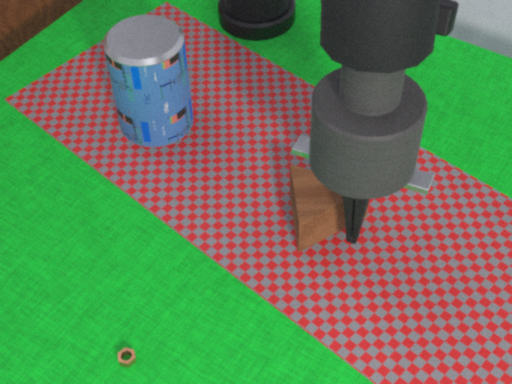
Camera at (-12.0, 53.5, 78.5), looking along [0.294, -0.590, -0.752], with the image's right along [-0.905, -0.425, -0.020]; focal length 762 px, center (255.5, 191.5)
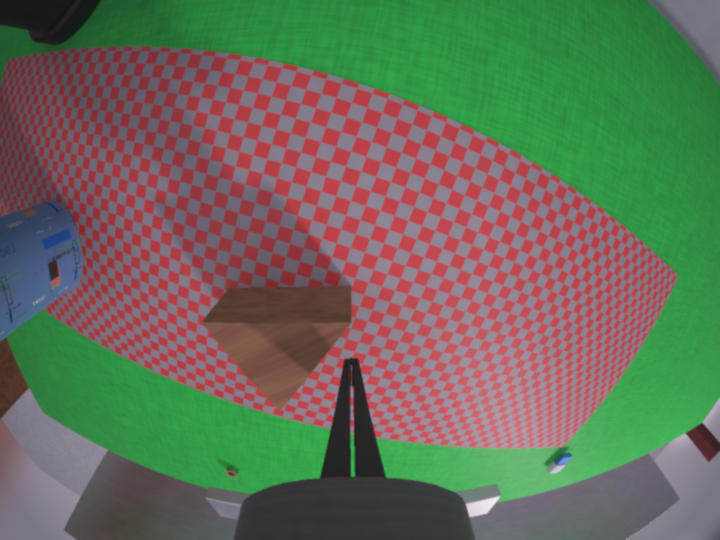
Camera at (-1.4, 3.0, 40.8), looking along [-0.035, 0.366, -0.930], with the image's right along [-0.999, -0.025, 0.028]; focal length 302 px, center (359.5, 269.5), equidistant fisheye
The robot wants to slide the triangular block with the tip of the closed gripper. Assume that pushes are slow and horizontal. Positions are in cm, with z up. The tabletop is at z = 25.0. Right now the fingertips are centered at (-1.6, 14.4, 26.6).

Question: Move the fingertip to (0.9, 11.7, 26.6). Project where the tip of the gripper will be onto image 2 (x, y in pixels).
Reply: (307, 323)

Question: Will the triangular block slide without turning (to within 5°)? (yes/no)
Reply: no
